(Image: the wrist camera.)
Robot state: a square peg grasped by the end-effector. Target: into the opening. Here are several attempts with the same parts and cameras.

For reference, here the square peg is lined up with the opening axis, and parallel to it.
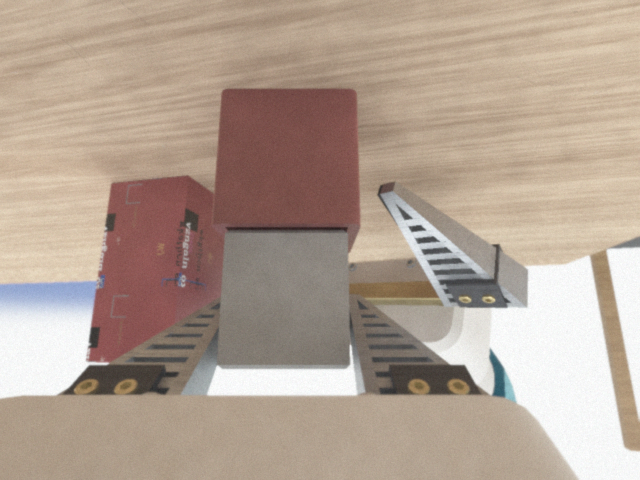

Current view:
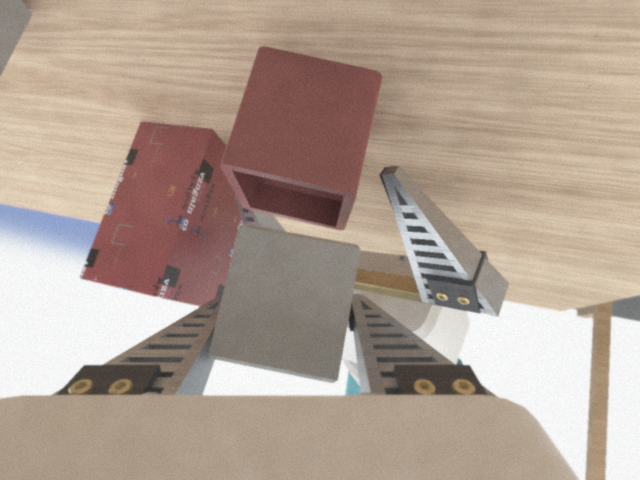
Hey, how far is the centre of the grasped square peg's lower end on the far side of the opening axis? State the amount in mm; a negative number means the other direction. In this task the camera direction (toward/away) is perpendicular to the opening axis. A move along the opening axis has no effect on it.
-5.0
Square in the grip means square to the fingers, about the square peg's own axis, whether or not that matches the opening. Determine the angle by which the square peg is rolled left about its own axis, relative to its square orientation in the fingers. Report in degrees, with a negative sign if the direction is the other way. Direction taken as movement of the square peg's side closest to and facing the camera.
1
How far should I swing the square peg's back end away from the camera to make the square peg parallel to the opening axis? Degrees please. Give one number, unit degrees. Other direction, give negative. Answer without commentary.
-2
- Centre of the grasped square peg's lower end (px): (303, 244)
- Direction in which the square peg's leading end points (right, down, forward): [0.19, -0.96, 0.19]

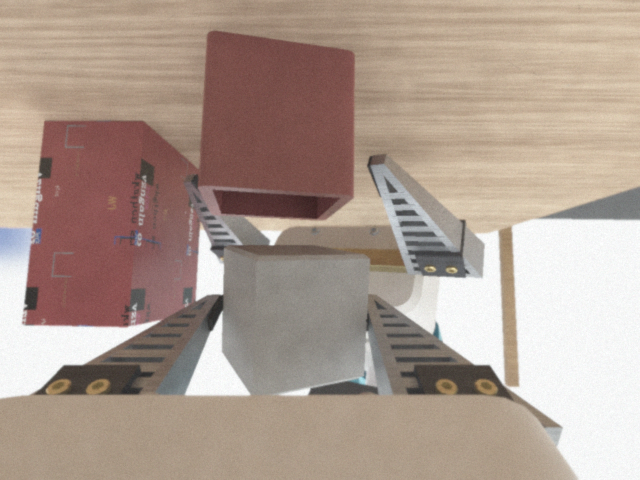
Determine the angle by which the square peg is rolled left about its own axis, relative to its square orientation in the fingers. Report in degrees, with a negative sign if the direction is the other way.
-28
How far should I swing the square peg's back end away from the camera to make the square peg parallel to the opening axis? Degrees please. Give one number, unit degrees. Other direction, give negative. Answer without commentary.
-10
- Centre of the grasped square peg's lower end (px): (292, 249)
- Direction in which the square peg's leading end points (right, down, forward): [0.04, -1.00, -0.06]

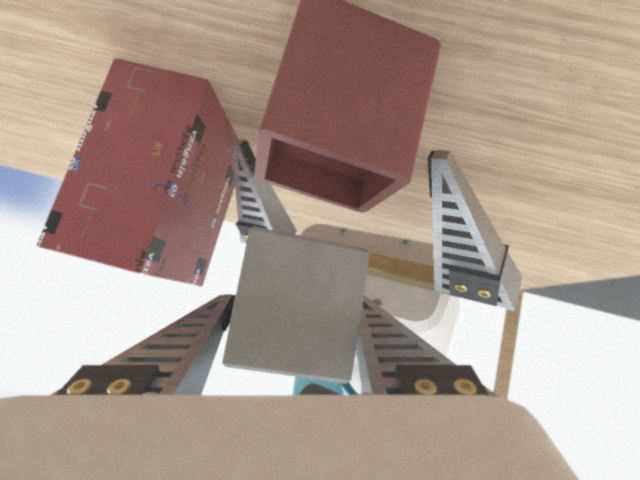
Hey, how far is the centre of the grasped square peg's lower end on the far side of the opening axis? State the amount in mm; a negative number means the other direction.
10.5
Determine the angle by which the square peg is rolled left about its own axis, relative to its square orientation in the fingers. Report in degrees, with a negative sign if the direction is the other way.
-11
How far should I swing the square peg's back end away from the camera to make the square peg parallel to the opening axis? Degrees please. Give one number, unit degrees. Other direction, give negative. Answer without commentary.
-1
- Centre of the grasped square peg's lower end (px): (302, 244)
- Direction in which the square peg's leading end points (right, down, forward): [0.17, -0.97, 0.17]

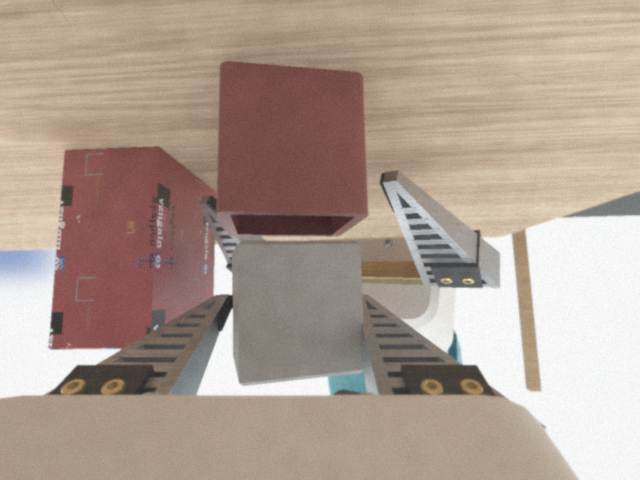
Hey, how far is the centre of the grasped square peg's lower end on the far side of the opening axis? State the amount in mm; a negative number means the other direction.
0.0
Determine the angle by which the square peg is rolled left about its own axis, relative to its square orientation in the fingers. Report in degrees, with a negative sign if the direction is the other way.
-16
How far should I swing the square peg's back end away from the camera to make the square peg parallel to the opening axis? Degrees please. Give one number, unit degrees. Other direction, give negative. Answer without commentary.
-2
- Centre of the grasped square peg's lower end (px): (289, 245)
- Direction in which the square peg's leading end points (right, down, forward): [-0.03, -1.00, 0.09]

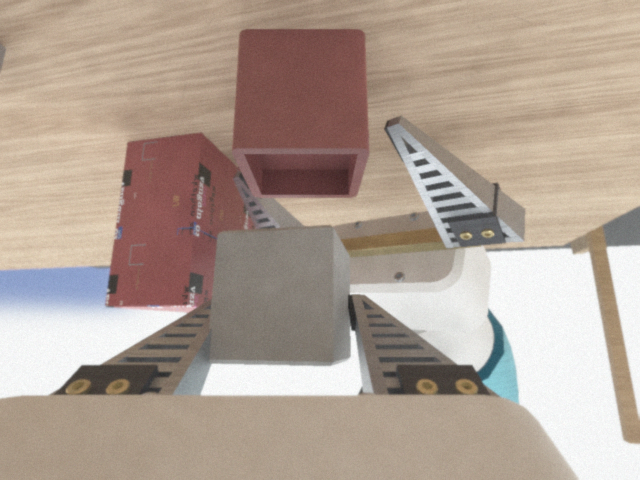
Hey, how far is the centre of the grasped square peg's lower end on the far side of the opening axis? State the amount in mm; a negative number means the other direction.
-1.8
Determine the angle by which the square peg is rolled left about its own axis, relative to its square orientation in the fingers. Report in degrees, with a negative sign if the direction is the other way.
12
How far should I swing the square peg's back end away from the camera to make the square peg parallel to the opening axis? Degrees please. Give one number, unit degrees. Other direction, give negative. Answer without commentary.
2
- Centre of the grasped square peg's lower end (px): (290, 242)
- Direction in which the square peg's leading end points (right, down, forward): [0.01, -0.96, 0.27]

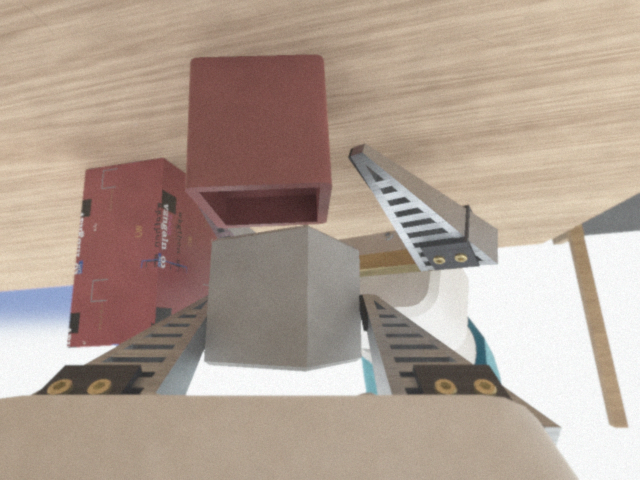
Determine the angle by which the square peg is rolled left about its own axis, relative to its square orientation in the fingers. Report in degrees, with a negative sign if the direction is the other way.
29
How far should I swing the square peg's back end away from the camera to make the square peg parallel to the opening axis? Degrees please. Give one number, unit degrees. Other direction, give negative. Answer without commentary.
0
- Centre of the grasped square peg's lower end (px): (289, 243)
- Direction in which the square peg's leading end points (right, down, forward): [0.00, -0.97, 0.23]

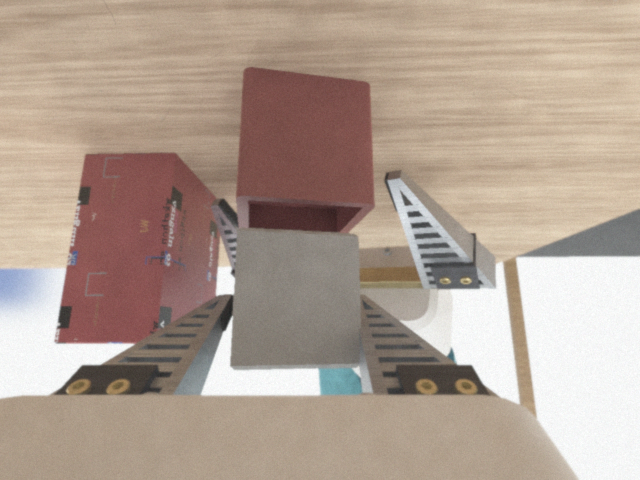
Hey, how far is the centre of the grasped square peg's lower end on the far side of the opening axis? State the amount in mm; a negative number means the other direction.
-4.1
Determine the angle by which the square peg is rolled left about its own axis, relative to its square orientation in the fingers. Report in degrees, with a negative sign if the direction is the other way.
-12
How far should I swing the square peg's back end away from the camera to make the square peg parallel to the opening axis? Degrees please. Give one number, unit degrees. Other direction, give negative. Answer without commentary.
0
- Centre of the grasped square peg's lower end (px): (292, 243)
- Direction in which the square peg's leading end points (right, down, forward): [0.00, -0.97, 0.23]
